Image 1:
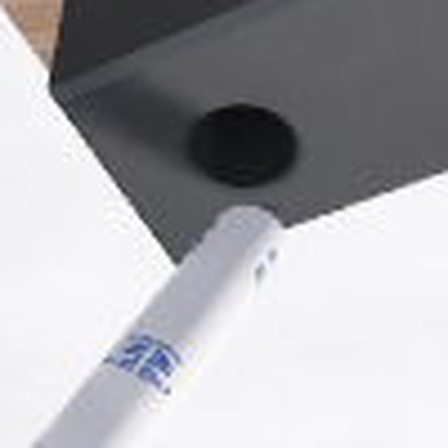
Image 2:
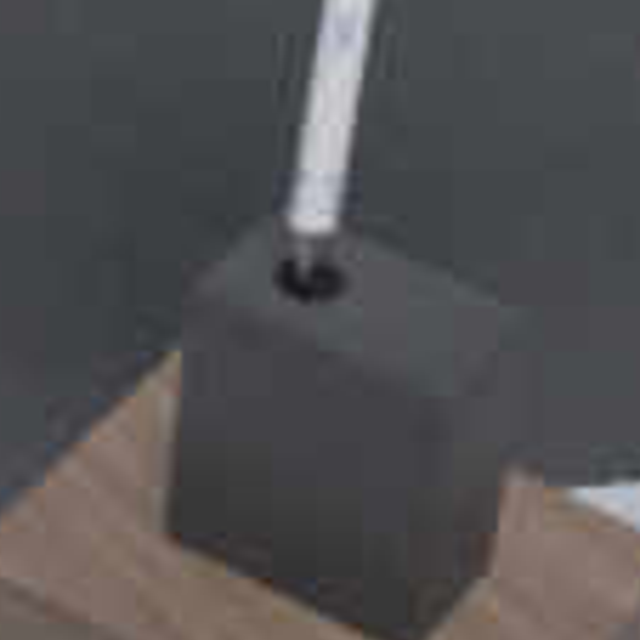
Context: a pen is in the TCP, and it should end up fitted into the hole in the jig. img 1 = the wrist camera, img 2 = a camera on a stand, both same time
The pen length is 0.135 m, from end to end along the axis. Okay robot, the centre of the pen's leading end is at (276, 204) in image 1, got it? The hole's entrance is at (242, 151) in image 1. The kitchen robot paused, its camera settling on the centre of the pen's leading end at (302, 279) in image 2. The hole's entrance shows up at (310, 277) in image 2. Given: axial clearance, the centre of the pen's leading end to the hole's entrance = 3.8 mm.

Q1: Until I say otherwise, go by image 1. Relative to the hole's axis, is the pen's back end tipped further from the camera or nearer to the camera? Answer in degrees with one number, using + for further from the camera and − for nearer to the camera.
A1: -15

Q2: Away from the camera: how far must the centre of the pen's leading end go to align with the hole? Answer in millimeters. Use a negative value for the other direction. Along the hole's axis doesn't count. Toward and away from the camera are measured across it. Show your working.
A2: Image 1: leading end at (276, 204), hole at (242, 151)
Image 2: leading end at (302, 279), hole at (310, 277)
Let g be the gap along the axis, d the offset away from image 1's camera, and s the offset to the right in image 1
s ≈ 3.8 mm
In image 1 it looks 5.7 mm out along the axis: 0.61 g + 0.79 d - 0.01 s = 5.7
In image 2 it looks -0.5 mm out along the axis: 0.78 g - 0.36 d - 0.51 s = -0.5
Solving: g = 3.8 mm, d = 4.3 mm
Answer: -4.3

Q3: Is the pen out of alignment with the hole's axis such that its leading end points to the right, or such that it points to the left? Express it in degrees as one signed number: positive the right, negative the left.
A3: 16

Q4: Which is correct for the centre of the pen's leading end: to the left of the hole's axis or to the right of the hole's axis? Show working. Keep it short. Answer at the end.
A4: Leading end at (276, 204), hole at (242, 151)
Gap along the axis ≈ 3.8 mm
Pushed straight in, it lands at (276, 183)
Its miss has a component of 35.4 px to the right
Scale that way ≈ 9.35 px/mm
Offset = 35.4 / 9.35 = 3.8 mm
Answer: right
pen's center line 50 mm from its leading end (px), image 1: (105, 427)
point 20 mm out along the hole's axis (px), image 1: (237, 271)
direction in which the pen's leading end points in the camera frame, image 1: [0.51, -0.32, 0.80]
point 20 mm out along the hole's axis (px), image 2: (323, 182)
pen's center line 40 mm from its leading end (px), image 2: (342, 45)
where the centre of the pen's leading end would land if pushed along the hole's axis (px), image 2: (299, 297)

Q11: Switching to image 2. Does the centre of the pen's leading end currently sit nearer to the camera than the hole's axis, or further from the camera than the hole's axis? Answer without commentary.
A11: nearer

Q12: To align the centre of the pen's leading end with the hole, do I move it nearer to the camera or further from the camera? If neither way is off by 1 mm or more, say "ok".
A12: further

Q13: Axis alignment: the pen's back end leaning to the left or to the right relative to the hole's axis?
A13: right

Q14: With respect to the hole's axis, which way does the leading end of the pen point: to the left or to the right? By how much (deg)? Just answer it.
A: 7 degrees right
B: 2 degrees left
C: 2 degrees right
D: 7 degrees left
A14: B
